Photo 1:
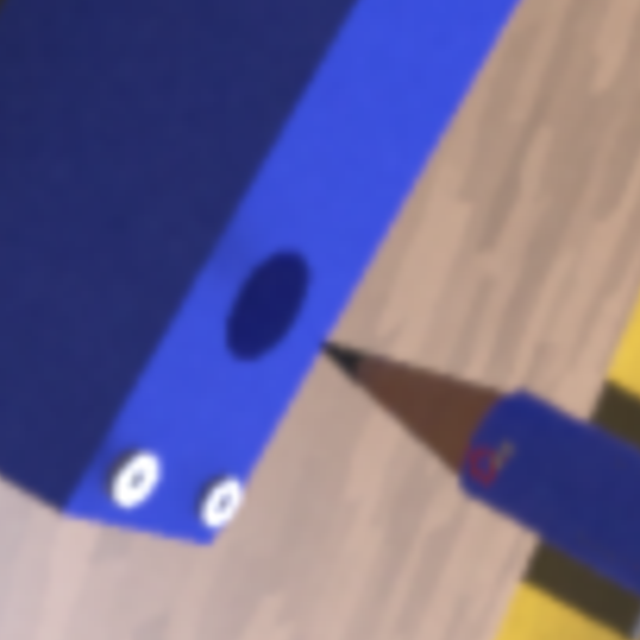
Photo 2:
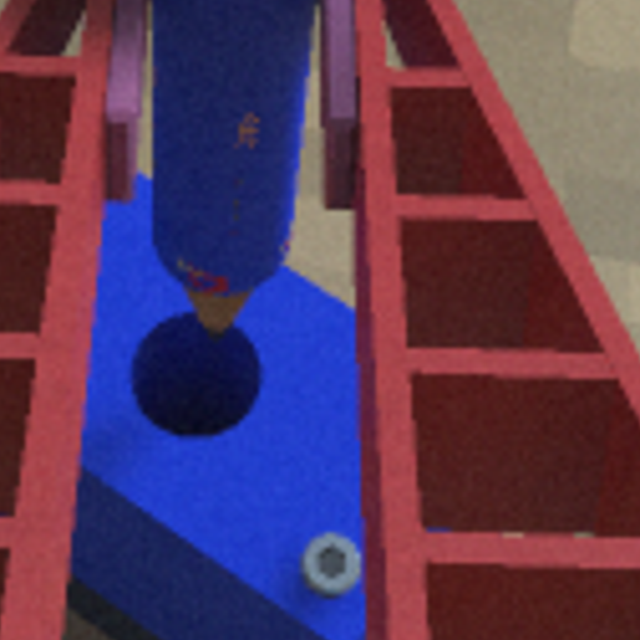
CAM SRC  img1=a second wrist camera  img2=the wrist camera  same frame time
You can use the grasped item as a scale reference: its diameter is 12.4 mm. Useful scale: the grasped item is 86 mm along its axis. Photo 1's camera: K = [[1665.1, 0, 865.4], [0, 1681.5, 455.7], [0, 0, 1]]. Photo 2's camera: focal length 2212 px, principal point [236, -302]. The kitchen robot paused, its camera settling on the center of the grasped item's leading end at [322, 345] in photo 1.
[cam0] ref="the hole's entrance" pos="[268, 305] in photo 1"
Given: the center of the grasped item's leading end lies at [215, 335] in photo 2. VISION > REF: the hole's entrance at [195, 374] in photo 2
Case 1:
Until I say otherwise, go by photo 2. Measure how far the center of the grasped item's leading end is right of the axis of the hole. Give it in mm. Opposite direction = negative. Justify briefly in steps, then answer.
Leading end at [215, 335], hole at [195, 374]
Gap along the axis ≈ 6.5 mm
Pushed straight in, it lands at [214, 364]
Its miss has a component of 18.8 px right
Scale that way ≈ 10.22 px/mm
Offset = 18.8 / 10.22 = 1.8 mm
So: +1.8

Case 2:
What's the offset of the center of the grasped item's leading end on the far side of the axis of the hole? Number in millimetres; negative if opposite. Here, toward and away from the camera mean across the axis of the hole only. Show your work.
Photo 2: leading end at [215, 335], hole at [195, 374]
Photo 1: leading end at [322, 345], hole at [268, 305]
Let g be the gap along the axis, d the offset away from photo 2's camera, and s the offset to the right in photo 2
s ≈ 1.8 mm
In photo 2 it looks 3.5 mm out along the axis: 0.4 g + 0.92 d - 0.01 s = 3.5
In photo 1 it looks 6.6 mm out along the axis: 0.87 g + 0.41 d + 0.27 s = 6.6
Solving: g = 6.6 mm, d = 1.0 mm
So: +1.0

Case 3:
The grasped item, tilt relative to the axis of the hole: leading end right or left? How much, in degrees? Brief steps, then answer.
Leading end at [215, 335]
50 mm back along its center line: [230, 60]
If it were straight, that would be at [225, 58]
The difference has a component of 4.9 px right
At about 12.73 px/mm, that's 4.9 / 12.73 = 0.4 mm
Its rear end leans asin(0.4 / 50) = 0° that way
So: 0°
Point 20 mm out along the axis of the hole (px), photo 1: [428, 392]
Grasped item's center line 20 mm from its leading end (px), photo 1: [482, 434]
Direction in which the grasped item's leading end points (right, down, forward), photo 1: [-0.87, -0.46, 0.17]
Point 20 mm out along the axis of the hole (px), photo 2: [197, 281]
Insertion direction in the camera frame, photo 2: [-0.02, 0.65, 0.76]
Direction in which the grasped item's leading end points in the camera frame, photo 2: [-0.03, 0.65, 0.76]
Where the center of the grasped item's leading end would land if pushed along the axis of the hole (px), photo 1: [272, 318]
